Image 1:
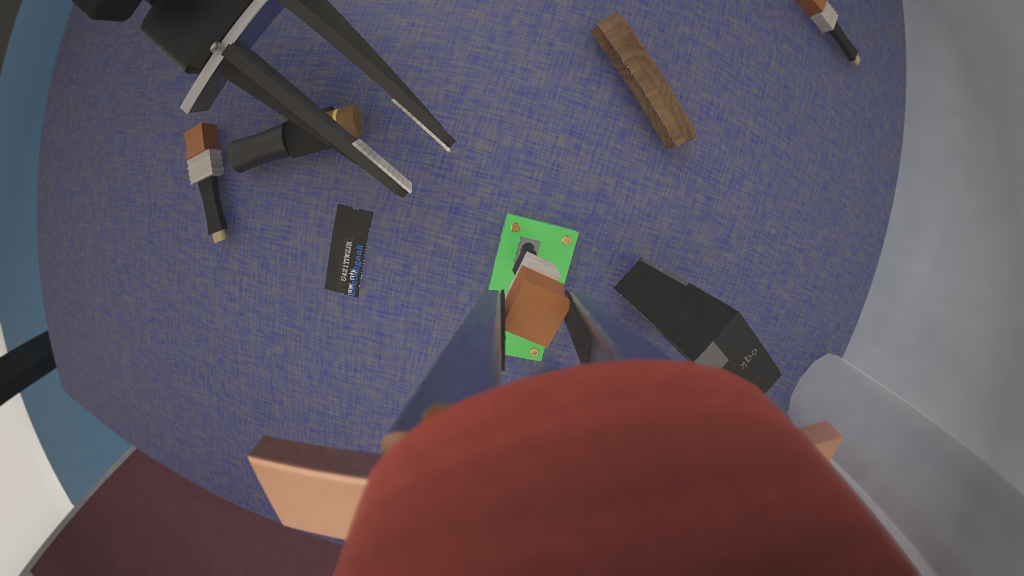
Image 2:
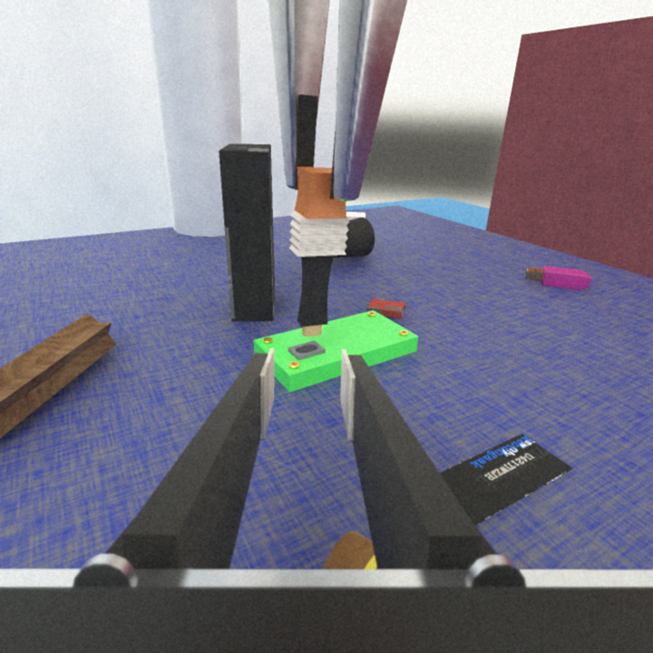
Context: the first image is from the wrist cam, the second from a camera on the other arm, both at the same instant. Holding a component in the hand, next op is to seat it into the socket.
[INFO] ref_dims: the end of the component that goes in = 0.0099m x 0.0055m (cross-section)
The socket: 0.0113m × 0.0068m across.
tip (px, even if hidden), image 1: (523, 258)
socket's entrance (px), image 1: (527, 253)
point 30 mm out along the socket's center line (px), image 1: (534, 266)
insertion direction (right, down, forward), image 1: [-0.06, -0.28, 0.96]
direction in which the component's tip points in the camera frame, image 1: [-0.03, -0.31, 0.95]
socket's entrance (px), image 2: (306, 348)
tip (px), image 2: (311, 333)
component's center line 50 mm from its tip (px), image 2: (318, 229)
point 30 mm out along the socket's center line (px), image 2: (307, 290)
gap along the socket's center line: 9 mm
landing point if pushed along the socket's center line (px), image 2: (311, 349)
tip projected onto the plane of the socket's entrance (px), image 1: (521, 254)
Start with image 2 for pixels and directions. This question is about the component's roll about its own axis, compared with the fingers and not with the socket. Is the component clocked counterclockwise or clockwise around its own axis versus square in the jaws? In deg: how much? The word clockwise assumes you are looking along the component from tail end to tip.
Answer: clockwise, 23.3°
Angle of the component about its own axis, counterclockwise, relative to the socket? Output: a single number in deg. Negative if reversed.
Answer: -11.0
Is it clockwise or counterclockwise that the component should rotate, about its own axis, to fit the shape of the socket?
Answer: counterclockwise
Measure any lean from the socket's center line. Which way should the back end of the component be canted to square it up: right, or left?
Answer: It should be canted left.
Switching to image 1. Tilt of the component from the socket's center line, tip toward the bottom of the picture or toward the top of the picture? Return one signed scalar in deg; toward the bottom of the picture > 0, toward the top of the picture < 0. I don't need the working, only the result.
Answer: -2.0
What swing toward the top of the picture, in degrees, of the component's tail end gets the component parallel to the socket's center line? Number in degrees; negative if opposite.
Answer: 2.0
